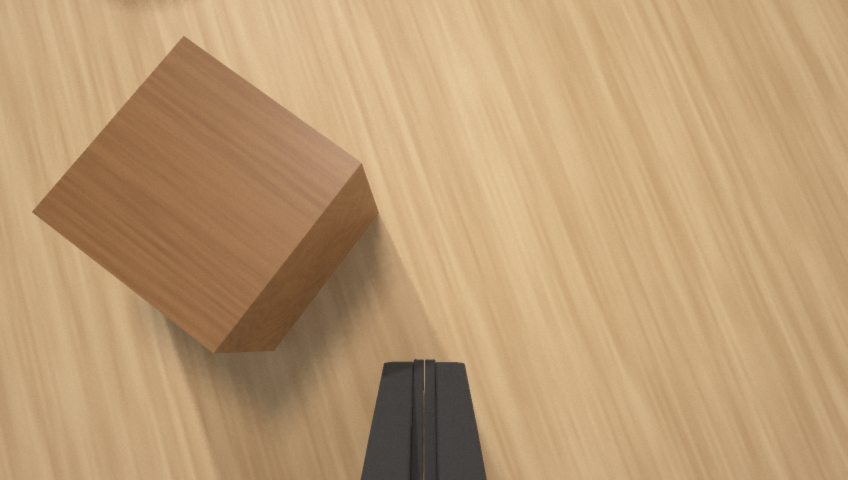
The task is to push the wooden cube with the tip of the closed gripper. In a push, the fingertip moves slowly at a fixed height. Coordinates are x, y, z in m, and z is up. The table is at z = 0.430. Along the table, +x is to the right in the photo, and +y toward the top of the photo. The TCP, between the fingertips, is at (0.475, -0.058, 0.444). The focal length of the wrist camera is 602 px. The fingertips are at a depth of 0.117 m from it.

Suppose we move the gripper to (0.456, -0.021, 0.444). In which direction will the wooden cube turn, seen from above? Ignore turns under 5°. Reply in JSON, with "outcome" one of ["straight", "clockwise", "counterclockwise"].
{"outcome": "counterclockwise"}

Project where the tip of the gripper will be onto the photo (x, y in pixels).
(330, 192)

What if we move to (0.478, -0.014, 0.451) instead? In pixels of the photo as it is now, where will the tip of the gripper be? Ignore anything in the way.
(438, 146)

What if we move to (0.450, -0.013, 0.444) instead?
(305, 152)
